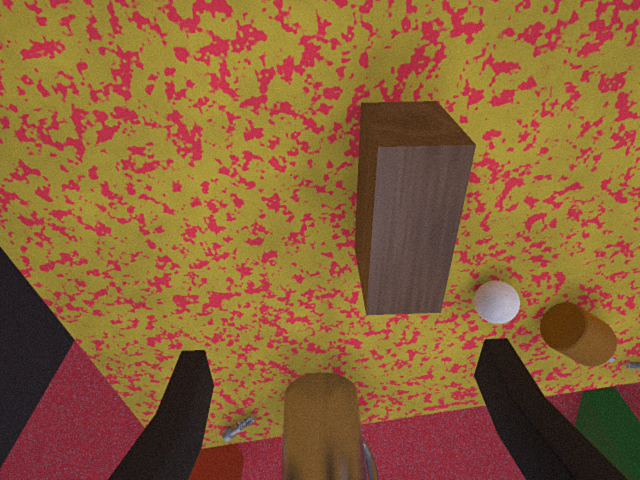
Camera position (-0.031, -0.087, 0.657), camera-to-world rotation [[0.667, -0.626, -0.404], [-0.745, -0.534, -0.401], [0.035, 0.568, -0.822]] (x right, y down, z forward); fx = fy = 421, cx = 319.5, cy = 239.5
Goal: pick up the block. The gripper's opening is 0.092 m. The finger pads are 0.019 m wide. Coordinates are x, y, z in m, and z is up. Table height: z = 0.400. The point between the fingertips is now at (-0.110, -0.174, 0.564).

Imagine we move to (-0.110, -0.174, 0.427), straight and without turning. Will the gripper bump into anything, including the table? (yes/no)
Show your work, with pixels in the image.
Path of the gripper's tip: (345, 363) to (326, 181)
Height above the table: 0.164 m to 0.027 m
After 0.094 m, a finger hits the block at (421, 200).
Answer: yes

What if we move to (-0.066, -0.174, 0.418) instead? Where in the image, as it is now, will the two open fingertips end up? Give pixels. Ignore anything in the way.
(297, 125) and (454, 121)

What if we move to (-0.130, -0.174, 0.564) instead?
(177, 397) and (432, 387)
